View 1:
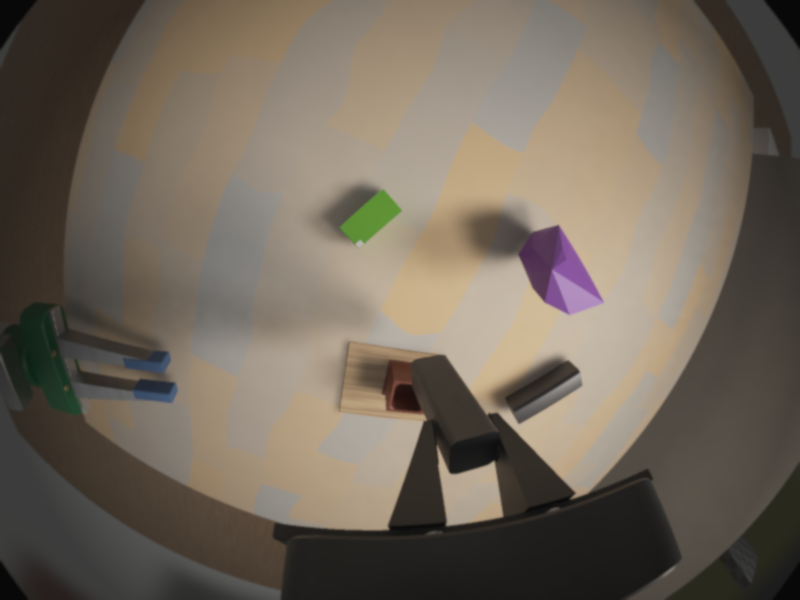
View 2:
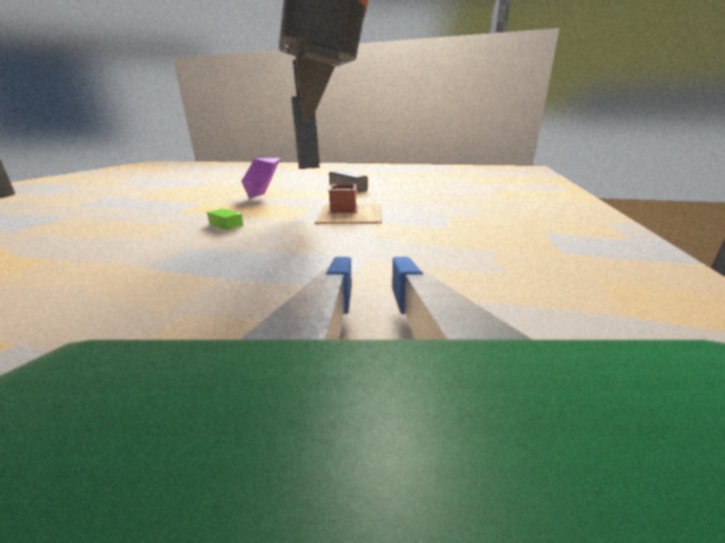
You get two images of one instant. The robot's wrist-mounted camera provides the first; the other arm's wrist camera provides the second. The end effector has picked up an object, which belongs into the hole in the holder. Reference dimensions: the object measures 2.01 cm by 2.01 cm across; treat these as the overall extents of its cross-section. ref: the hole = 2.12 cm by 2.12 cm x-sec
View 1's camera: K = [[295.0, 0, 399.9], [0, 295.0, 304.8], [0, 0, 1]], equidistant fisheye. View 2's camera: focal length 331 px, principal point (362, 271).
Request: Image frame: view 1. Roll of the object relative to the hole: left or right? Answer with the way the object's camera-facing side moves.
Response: Left
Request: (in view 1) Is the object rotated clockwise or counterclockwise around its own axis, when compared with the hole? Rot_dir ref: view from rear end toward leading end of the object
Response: Counterclockwise
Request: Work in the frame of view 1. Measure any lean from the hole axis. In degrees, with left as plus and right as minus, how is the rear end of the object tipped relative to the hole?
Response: -6°
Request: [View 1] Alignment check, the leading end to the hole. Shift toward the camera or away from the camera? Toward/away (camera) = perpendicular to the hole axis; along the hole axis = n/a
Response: Away
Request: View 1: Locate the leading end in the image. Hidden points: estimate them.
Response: (429, 372)
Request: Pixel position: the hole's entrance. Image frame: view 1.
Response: (409, 398)
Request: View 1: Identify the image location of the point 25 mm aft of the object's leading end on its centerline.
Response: (444, 399)
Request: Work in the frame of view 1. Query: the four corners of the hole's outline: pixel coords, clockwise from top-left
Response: (396, 383), (429, 386), (421, 412), (389, 409)
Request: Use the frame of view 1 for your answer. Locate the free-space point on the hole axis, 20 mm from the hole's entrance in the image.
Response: (413, 419)
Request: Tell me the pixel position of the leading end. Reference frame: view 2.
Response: (309, 168)
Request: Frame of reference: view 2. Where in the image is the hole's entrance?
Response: (342, 187)
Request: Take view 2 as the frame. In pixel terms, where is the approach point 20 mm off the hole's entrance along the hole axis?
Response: (341, 165)
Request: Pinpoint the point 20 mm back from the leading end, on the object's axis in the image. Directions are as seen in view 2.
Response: (307, 146)
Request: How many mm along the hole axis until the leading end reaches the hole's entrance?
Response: 17.4 mm
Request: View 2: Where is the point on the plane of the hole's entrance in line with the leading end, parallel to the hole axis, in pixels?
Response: (310, 187)
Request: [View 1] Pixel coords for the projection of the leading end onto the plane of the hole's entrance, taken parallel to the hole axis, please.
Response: (424, 356)
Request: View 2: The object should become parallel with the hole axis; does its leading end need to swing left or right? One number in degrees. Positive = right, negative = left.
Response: -1
